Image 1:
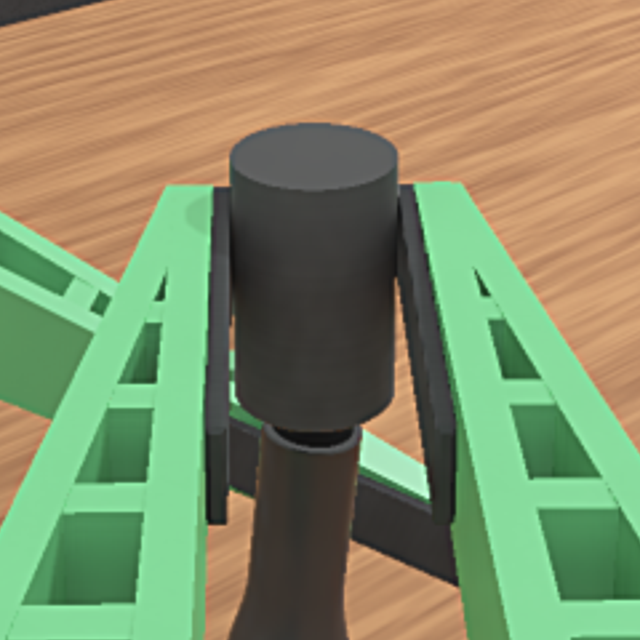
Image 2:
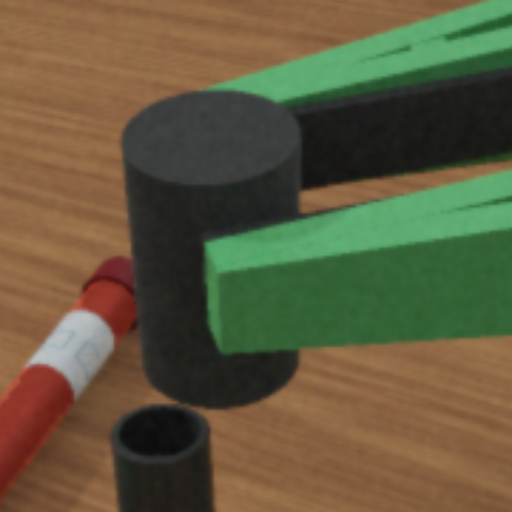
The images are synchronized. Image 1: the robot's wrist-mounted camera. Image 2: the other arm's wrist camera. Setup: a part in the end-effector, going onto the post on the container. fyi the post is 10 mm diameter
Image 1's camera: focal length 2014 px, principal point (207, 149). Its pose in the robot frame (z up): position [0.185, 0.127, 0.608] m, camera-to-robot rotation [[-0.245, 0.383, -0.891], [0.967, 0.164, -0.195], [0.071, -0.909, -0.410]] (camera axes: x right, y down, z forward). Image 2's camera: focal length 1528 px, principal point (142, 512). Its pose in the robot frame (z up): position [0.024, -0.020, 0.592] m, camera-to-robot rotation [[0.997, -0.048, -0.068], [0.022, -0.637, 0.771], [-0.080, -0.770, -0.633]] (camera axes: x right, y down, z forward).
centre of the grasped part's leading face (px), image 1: (314, 392)
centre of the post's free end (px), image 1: (312, 425)
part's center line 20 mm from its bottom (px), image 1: (314, 200)
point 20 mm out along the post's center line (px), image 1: (332, 245)
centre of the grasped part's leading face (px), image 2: (220, 359)
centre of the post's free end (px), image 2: (159, 431)
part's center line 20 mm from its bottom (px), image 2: (212, 180)
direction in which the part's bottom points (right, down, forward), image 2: [0.07, 0.71, 0.70]
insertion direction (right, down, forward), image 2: [0.08, 0.77, 0.63]
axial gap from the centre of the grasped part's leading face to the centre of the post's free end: 8 mm
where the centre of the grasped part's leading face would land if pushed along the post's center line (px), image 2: (224, 423)
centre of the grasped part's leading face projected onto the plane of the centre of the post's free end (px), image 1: (307, 460)
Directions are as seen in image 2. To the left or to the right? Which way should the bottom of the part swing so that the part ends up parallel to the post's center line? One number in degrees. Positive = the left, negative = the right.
0
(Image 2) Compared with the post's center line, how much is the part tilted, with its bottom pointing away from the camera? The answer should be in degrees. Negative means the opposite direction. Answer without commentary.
+5
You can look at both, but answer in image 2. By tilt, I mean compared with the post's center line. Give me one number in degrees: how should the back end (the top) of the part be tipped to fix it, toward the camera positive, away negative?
-5°
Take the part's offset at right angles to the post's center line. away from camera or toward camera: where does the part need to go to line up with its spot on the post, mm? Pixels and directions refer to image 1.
away from camera, 6 mm
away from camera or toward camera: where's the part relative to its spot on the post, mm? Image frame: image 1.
toward camera, 6 mm
